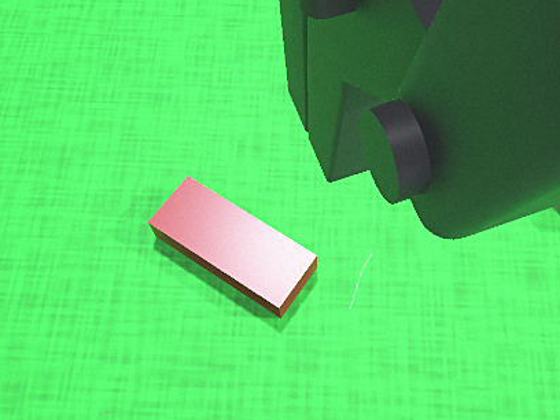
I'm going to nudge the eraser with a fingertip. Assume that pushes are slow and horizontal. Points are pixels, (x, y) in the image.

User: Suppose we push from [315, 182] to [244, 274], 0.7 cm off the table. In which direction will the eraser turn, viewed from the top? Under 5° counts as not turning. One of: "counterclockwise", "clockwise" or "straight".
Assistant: clockwise
